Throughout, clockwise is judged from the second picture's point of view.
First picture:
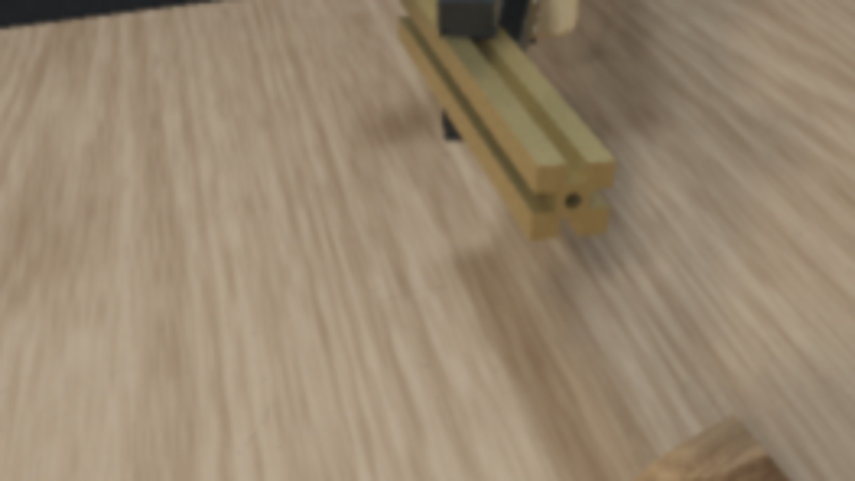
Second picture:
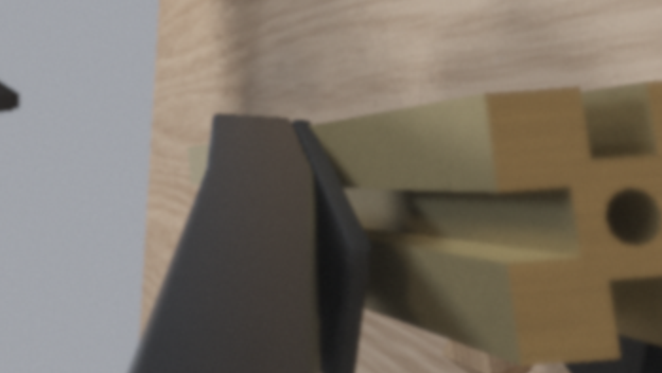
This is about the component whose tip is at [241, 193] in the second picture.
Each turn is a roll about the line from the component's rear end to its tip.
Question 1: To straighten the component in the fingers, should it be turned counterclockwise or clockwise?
clockwise

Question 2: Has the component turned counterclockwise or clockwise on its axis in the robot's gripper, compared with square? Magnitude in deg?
counterclockwise, 8.2°
